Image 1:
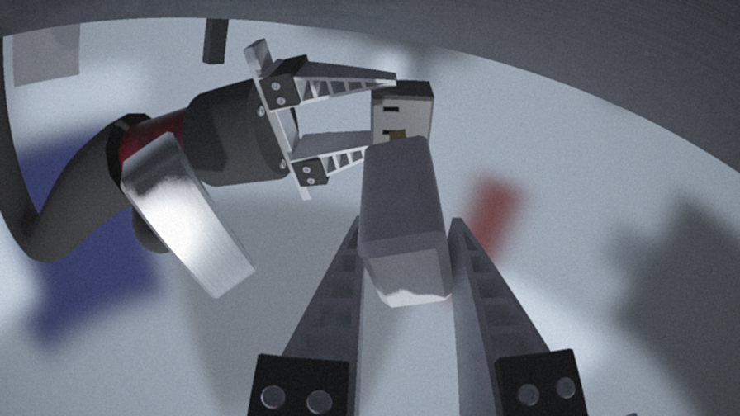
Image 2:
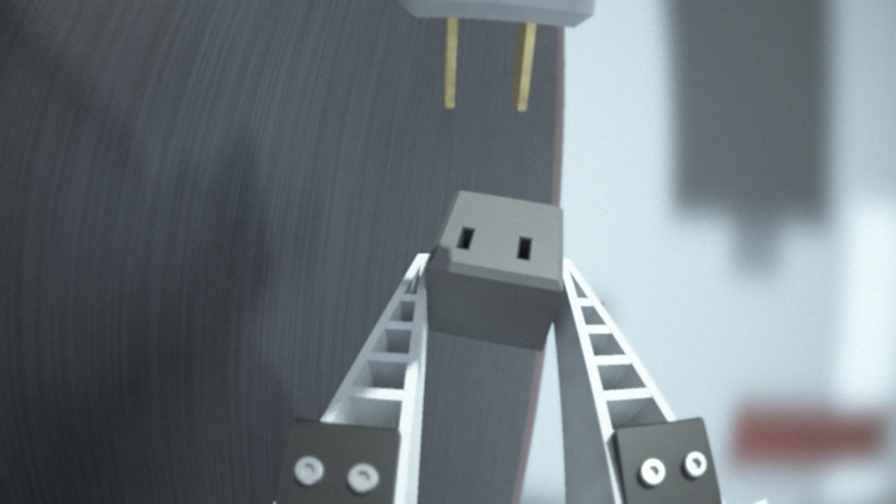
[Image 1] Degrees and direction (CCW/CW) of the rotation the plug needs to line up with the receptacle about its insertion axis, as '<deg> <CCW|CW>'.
16 CW
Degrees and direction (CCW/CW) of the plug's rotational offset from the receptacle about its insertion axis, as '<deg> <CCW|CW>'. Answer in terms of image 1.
16 CCW
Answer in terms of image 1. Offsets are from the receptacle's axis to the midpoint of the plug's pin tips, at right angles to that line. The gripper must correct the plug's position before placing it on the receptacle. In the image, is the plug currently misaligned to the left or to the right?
To the right
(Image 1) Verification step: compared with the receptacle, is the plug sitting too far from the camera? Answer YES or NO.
NO
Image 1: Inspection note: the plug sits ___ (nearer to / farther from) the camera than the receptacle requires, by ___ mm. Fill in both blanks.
Nearer to, 4.9 mm
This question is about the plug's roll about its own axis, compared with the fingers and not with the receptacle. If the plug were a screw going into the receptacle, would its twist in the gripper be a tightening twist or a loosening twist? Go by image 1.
It would be a loosening twist of 16 degrees.
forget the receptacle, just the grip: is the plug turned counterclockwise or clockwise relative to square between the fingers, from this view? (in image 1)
counterclockwise
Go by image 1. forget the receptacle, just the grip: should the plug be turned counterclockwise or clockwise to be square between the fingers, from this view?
clockwise
